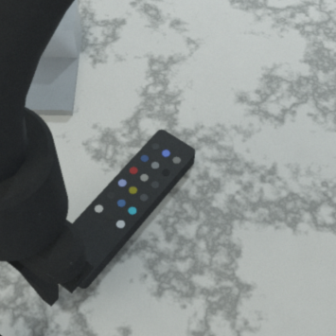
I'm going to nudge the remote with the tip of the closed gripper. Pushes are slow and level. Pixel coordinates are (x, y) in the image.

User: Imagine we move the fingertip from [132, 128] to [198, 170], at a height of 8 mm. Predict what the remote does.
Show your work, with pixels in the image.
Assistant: In the image, it goes mostly right.
The center of mass is at [124, 204].
The push's line passes above the center of mass.
Pushing right, above the center of mass, turns it clockwise.
Answer: It slides, and turns clockwise by about 30° (seen from above).
